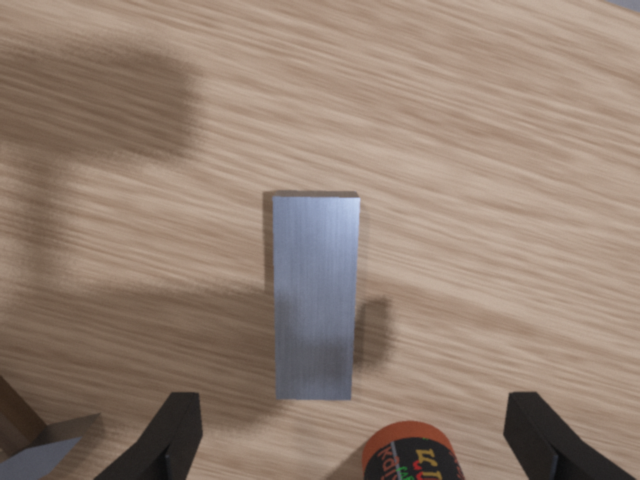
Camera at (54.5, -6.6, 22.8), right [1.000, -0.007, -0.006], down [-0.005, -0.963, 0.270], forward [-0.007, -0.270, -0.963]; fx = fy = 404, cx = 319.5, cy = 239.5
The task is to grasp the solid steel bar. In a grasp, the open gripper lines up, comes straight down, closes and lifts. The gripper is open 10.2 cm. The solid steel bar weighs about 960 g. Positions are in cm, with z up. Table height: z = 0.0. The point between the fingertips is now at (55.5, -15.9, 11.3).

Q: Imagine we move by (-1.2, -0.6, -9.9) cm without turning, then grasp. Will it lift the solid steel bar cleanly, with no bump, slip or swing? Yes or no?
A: Yes
